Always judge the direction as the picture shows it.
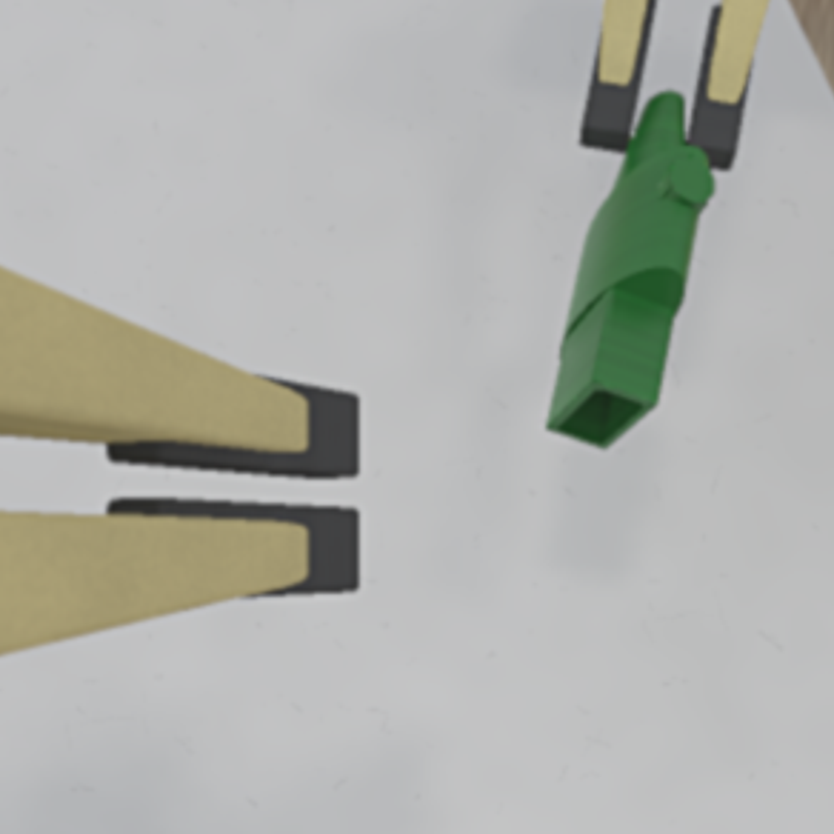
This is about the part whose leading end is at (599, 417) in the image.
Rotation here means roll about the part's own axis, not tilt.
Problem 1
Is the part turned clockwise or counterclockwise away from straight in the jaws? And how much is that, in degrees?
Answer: 18 deg clockwise
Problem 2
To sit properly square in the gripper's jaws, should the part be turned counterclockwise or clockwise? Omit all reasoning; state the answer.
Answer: counterclockwise
